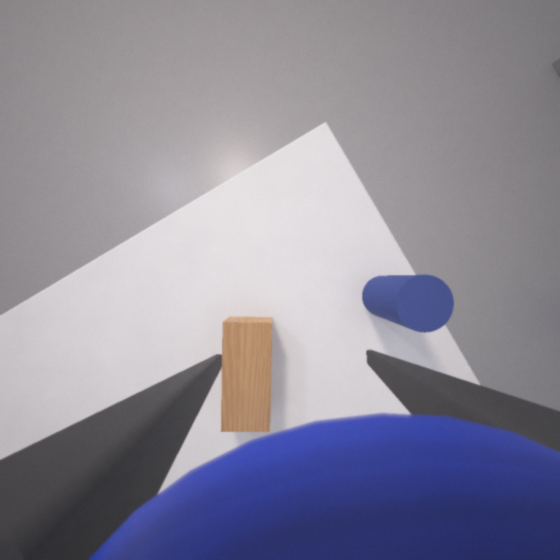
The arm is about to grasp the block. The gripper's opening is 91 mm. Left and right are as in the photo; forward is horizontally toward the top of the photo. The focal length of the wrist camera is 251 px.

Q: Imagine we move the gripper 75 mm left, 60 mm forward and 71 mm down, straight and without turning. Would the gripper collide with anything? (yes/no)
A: no
